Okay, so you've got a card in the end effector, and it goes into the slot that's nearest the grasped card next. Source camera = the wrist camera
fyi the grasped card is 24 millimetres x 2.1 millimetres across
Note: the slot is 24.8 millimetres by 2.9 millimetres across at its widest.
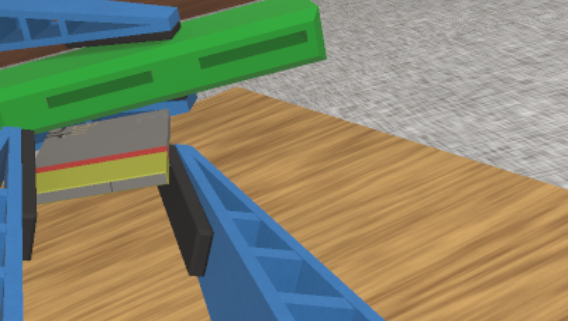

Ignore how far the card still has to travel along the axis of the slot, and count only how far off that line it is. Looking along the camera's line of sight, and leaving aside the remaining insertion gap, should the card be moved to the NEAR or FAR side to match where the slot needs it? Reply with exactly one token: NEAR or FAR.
FAR

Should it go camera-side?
No.

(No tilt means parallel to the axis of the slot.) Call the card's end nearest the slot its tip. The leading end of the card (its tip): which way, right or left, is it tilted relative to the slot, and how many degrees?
Right, 9.8°

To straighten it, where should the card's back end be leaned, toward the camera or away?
It should be leaned away from the camera.

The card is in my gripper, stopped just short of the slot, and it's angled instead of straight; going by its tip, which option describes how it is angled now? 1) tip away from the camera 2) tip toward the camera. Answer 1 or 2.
1

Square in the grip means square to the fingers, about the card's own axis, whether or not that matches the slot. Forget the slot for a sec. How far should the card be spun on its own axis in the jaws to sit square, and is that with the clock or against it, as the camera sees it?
21.1 degrees with the clock

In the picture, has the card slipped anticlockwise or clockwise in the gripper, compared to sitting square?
anticlockwise

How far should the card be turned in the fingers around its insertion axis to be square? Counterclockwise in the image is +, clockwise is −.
-21.1°
